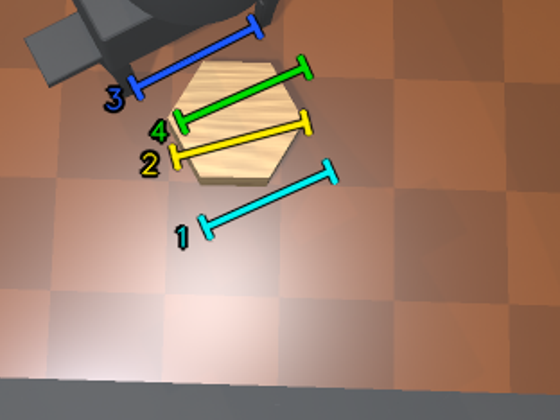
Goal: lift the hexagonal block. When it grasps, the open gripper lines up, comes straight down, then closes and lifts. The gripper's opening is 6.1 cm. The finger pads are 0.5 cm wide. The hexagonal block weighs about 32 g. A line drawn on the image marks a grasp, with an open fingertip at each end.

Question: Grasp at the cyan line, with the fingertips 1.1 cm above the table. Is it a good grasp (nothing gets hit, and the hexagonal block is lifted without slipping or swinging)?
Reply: No
